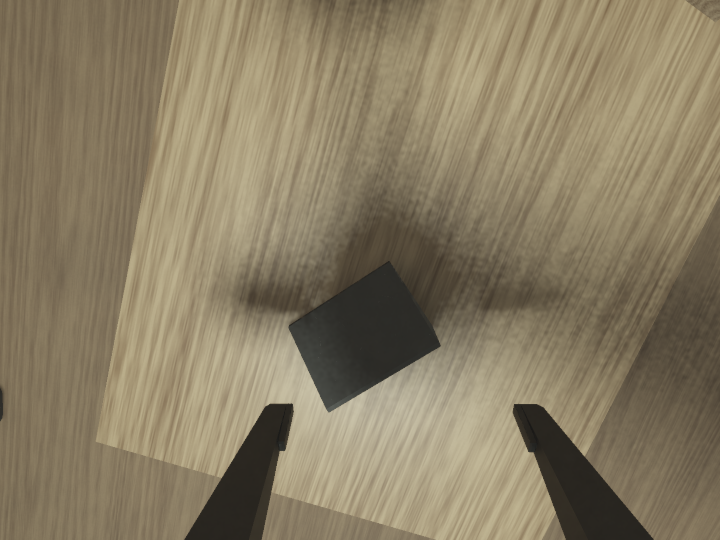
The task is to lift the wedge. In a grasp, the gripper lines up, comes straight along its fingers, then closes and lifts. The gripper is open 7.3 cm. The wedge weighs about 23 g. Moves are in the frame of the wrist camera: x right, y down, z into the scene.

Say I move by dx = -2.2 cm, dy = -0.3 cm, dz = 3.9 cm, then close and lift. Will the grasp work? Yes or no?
No
